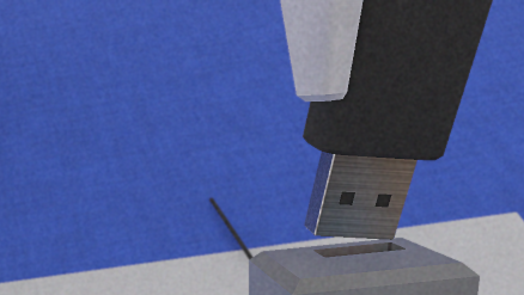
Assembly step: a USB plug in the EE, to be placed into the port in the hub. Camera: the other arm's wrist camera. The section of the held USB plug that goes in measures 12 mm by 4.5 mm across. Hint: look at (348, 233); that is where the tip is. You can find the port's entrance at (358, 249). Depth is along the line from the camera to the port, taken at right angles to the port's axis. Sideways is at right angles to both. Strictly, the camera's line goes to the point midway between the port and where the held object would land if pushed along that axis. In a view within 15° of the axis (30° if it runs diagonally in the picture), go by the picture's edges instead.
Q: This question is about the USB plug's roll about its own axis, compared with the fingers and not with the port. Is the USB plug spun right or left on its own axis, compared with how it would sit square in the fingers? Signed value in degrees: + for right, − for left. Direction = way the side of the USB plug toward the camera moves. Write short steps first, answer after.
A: Across its tip, its midline runs from (308, 231) to (387, 235)
Square in the fingers, that would run from (318, 237) to (375, 229)
So it's rolled about 26° left
Answer: -26
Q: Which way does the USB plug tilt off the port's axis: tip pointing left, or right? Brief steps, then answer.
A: Tip at (348, 233)
30 mm back along its center line: (409, 5)
If it were straight, that would be at (358, 6)
The difference has a component of 50.6 px right
At about 8.55 px/mm, that's 50.6 / 8.55 = 5.9 mm
Its rear end leans asin(5.9 / 30) = 11° that way, so its tip points left
Answer: left
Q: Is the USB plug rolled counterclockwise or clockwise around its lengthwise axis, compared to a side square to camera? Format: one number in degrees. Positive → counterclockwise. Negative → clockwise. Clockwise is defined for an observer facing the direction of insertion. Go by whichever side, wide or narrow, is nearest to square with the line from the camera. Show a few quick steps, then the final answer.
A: Across its tip, its midline runs from (308, 231) to (387, 235)
Square to the camera, that would run from (306, 225) to (391, 241)
So it's rolled about 27° counterclockwise
Answer: +27
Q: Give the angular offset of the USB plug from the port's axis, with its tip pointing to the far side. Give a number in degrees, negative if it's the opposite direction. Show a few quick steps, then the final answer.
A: If it were straight, the USB plug would be seen about 77° from end-on
It's seen about 74° from end-on
Its rear end leans 77 - 74 = 3° to the near side, so its tip points to the far side
Answer: +3
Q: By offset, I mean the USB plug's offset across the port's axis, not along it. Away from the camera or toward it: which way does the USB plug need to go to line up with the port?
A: away
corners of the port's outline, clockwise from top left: (312, 249), (391, 242), (407, 249), (324, 257)
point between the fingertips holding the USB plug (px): (383, 92)
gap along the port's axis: 3.8 mm
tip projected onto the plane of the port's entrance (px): (346, 258)
